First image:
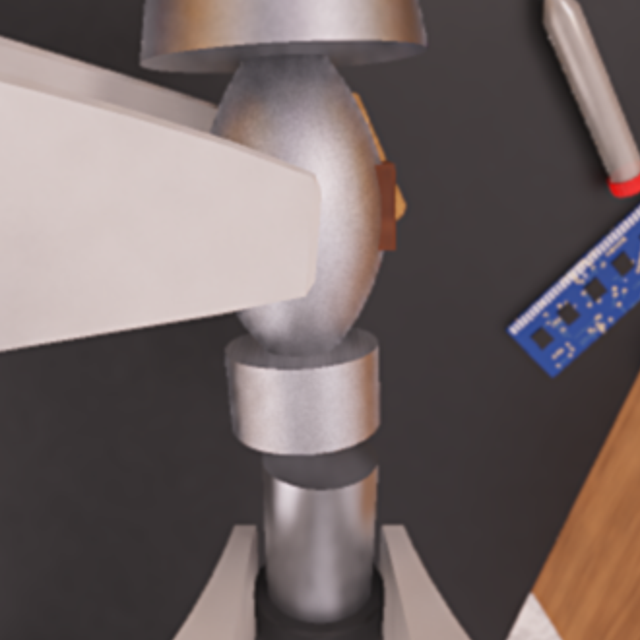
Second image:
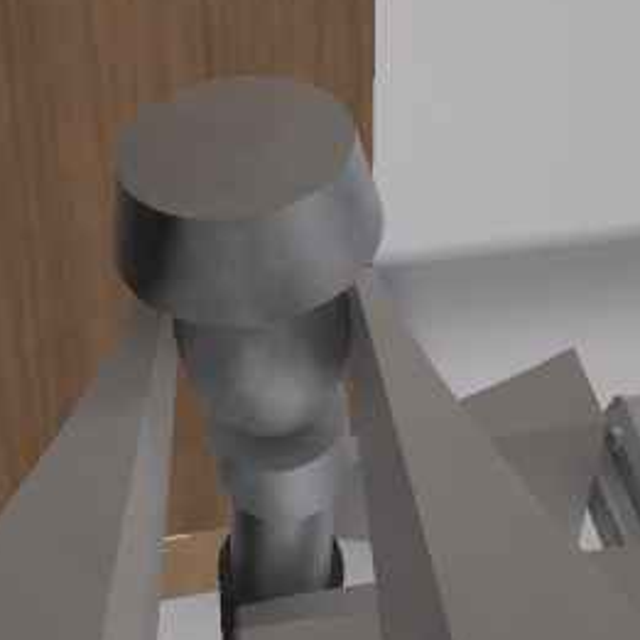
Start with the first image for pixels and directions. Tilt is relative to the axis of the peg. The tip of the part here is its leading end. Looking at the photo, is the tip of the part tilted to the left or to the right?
To the right.
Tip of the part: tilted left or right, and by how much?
Right by 3°
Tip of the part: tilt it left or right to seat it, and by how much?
Left by 3°
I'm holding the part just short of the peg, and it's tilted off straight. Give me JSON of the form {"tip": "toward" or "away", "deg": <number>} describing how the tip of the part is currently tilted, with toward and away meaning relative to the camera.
{"tip": "toward", "deg": 6}
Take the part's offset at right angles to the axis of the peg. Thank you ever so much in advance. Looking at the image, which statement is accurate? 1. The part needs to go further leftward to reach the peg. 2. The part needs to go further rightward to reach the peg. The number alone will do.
2
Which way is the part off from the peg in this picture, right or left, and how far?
Left, 2.3 mm
